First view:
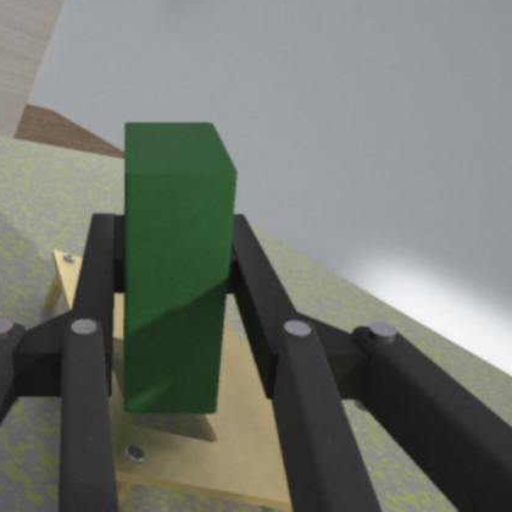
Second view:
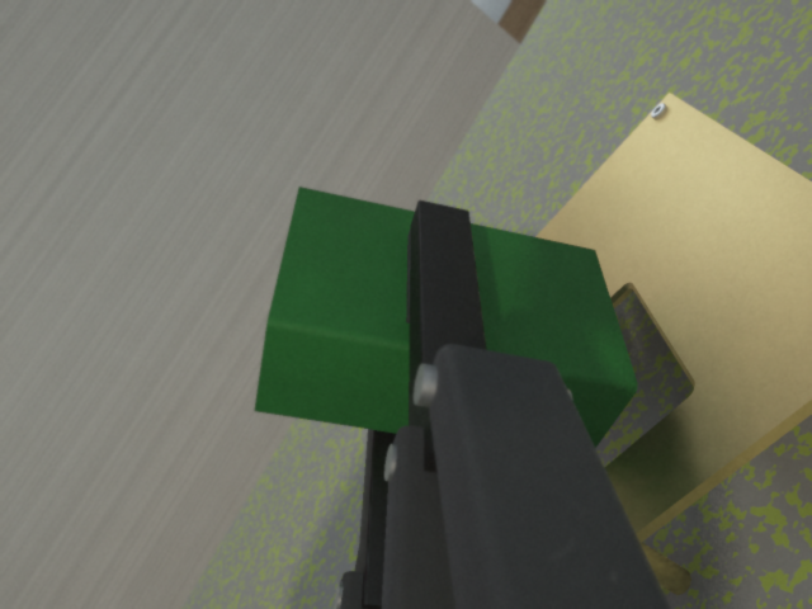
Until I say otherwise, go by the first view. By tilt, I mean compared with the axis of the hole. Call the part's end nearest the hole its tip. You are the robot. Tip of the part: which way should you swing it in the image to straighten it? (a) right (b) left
b
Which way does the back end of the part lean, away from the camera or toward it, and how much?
Toward the camera, 15 degrees.
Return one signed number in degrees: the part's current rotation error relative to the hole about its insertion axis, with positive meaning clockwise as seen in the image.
12
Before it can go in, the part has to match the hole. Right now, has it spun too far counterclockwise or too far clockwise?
clockwise
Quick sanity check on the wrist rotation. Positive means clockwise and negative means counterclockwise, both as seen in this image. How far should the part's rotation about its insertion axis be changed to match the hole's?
-12°
